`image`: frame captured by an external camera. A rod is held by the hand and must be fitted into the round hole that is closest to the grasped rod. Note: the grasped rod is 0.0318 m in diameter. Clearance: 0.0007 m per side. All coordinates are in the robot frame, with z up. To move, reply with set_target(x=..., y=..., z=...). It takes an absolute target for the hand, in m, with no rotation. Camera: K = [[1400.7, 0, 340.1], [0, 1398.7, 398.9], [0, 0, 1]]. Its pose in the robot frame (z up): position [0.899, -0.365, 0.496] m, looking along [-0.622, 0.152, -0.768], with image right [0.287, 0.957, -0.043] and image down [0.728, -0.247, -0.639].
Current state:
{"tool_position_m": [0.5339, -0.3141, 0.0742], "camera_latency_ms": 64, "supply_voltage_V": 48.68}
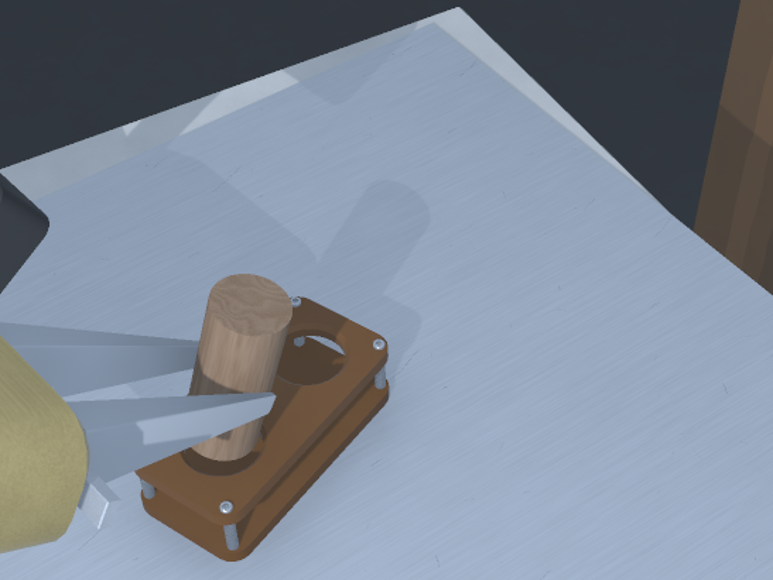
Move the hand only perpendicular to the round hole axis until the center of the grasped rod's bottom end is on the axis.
set_target(x=0.5304, y=-0.3136, z=0.0742)

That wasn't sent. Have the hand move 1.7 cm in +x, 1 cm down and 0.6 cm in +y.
set_target(x=0.5509, y=-0.3081, z=0.0642)
